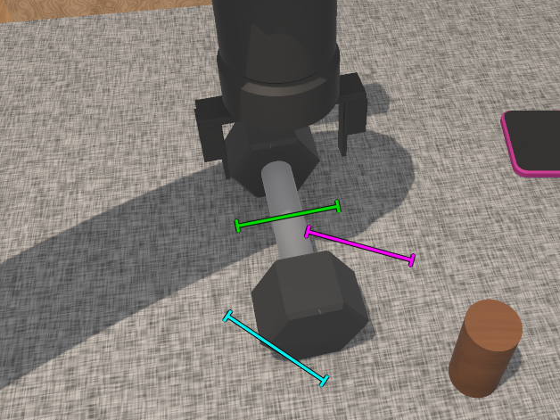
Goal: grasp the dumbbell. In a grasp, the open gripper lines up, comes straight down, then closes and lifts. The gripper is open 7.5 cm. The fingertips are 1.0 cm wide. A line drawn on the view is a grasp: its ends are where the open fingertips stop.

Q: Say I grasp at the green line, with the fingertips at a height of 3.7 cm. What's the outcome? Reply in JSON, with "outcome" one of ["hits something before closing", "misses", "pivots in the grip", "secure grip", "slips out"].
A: {"outcome": "slips out"}
